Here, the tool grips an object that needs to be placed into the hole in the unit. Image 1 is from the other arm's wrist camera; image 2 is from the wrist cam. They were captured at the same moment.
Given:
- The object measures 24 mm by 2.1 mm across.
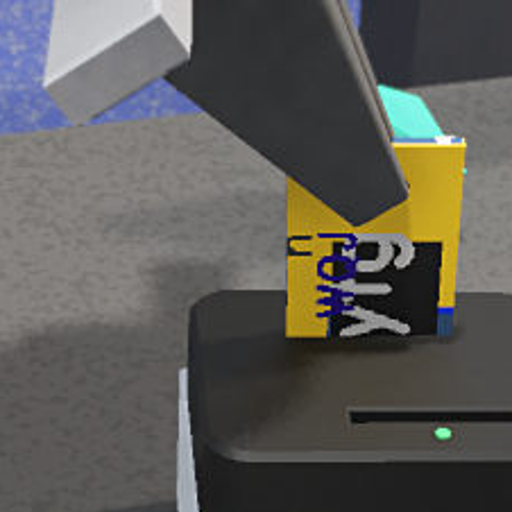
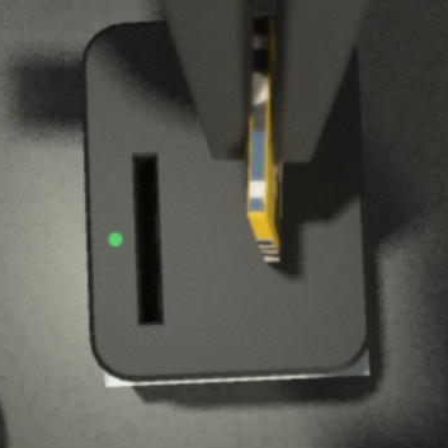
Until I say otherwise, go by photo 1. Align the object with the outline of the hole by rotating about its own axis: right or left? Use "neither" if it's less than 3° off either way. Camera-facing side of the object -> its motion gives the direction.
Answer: right
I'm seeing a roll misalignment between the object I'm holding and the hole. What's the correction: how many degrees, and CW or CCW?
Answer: 4° CCW
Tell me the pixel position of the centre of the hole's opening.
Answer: [437, 414]
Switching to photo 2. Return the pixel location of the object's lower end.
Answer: [274, 181]
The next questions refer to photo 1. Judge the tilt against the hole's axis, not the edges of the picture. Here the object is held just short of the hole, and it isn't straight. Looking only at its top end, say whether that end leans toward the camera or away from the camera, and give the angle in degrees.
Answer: Toward the camera, 3°
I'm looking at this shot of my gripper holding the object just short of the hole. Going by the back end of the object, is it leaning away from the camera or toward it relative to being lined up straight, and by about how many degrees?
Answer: Toward the camera, 3°
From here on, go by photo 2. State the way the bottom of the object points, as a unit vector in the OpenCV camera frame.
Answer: [0.06, 0.13, 0.99]
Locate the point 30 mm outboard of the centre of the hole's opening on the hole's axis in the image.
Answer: [113, 203]
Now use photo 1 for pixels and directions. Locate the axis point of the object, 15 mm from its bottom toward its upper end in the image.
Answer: [372, 246]
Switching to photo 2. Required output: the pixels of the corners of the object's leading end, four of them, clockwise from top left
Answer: [269, 103], [283, 103], [279, 262], [265, 262]
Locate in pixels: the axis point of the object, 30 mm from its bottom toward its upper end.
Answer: [260, 117]
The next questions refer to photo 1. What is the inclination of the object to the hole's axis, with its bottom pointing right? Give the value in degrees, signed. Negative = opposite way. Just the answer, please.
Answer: 3
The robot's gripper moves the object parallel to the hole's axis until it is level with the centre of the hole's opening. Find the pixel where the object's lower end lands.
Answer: [368, 337]
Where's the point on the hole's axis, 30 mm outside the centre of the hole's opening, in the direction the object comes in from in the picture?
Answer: [462, 228]
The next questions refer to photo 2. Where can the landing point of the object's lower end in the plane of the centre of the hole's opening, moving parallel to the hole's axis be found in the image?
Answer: [274, 182]
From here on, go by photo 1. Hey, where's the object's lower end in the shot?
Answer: [369, 332]
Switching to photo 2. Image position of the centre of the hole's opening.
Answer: [147, 238]
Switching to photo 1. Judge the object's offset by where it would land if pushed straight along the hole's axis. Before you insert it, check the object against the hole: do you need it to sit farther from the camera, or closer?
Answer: Closer
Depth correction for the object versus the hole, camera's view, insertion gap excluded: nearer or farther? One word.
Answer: nearer
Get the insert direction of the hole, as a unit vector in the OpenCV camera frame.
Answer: [-0.11, 0.75, 0.66]
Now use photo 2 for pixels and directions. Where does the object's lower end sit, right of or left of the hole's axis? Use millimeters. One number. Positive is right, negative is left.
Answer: 18.7
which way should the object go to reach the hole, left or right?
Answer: left
